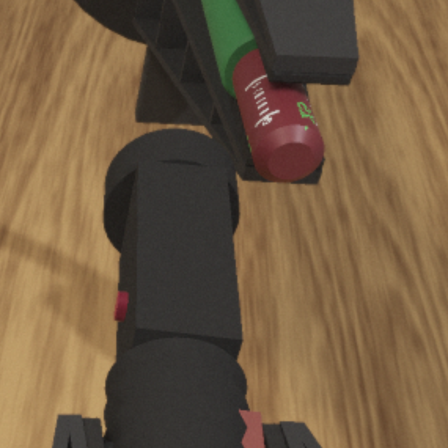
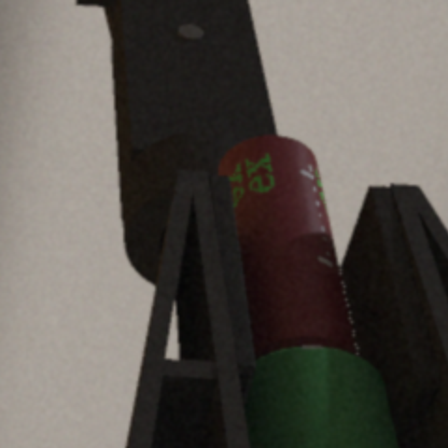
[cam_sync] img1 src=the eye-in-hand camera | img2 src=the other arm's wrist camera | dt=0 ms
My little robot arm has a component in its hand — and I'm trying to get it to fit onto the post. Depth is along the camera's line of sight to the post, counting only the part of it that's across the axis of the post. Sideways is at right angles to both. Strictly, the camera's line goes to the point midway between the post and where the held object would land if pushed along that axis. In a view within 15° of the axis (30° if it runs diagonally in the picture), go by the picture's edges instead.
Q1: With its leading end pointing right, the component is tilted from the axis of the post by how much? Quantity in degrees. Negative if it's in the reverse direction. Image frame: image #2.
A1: 1

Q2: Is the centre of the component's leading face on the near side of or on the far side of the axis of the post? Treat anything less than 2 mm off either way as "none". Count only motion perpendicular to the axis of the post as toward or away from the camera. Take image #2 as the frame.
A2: Far side

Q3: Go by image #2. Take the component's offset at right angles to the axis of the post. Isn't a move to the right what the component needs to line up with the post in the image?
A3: Yes

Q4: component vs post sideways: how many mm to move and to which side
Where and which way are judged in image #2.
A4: 8 mm, right

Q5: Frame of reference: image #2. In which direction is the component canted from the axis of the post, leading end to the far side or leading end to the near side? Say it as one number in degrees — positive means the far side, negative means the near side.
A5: -4

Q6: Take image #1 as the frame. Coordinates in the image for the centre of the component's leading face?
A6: (169, 183)

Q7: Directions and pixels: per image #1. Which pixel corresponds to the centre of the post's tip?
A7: (290, 161)

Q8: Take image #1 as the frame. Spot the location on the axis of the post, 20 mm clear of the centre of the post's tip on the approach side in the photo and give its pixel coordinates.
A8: (315, 240)

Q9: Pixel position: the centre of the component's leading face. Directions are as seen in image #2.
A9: (206, 242)

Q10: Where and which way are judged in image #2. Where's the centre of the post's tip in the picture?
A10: (265, 157)

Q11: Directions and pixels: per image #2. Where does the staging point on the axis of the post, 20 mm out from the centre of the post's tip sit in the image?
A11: (244, 35)

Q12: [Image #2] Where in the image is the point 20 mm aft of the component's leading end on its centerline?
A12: (192, 132)

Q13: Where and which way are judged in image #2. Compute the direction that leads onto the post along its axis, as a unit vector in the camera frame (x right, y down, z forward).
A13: [-0.08, 0.66, -0.75]

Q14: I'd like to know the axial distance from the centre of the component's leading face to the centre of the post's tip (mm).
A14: 3

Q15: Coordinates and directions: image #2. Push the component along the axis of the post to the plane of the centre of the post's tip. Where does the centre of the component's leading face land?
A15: (209, 263)

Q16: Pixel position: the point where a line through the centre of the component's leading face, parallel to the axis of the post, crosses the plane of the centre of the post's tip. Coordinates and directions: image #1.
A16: (167, 172)
